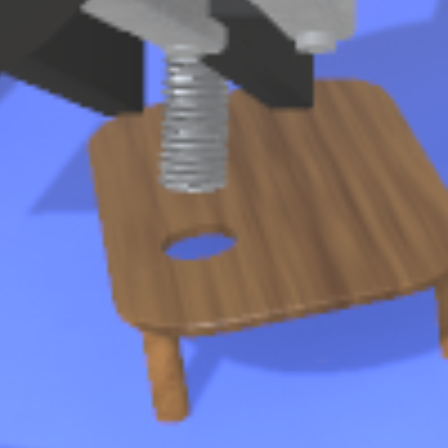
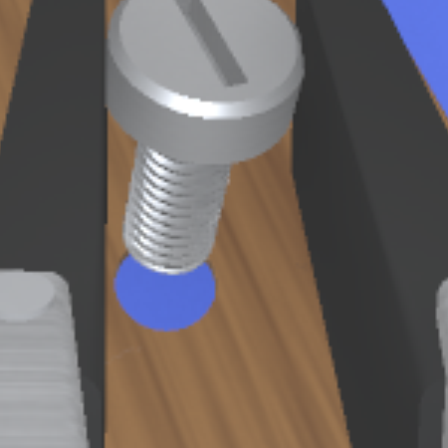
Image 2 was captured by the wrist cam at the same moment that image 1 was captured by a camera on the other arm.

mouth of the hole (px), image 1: (199, 241)
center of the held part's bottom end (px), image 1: (192, 184)
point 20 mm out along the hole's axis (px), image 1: (182, 120)
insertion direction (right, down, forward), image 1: [0.04, 0.93, 0.36]
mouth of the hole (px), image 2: (165, 281)
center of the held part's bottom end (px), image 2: (167, 238)
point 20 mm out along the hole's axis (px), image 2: (169, 195)
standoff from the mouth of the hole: 9.2 mm
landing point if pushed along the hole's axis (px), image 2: (165, 276)
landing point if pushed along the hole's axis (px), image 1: (200, 239)
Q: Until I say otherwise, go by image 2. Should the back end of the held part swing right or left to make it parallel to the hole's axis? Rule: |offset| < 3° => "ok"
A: left
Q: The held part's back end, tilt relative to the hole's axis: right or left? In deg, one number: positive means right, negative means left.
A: 5.7
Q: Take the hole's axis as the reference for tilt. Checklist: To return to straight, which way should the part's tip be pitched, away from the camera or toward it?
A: The tip should be pitched 12.5° away from the camera.
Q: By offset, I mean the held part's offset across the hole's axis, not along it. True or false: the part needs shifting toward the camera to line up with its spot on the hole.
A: True
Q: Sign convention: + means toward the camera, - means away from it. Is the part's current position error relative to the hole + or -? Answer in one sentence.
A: The error is -.
